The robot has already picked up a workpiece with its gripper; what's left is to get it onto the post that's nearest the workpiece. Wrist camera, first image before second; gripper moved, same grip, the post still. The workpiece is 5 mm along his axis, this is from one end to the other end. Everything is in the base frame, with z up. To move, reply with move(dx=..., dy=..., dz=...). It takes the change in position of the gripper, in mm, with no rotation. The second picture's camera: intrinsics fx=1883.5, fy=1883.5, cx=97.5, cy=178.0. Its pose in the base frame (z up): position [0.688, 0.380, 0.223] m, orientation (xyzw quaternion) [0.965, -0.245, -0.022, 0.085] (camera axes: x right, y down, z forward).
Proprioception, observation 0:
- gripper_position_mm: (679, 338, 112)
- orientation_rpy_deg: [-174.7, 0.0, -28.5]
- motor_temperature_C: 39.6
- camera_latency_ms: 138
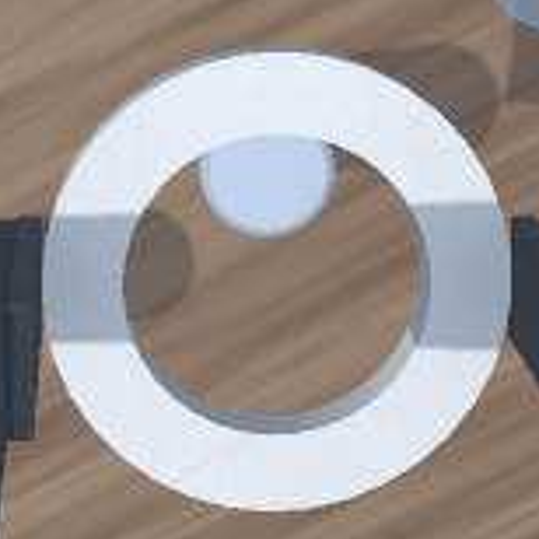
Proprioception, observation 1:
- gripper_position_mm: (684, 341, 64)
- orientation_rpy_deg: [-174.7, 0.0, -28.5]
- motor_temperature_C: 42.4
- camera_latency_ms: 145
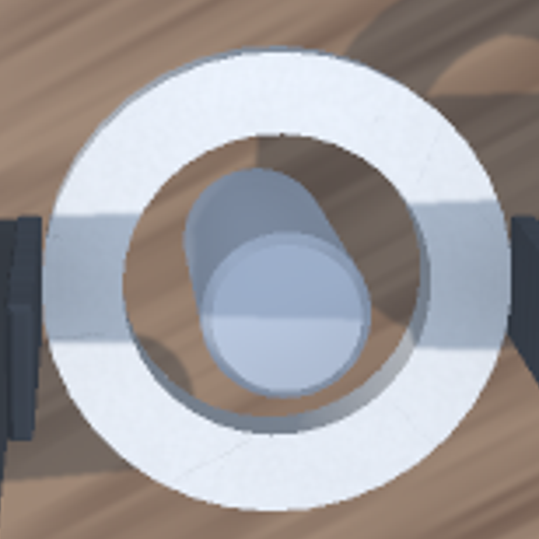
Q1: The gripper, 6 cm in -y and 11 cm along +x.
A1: move(dx=110, dy=-60, dz=0)

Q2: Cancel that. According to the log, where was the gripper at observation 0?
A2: (679, 338, 112)
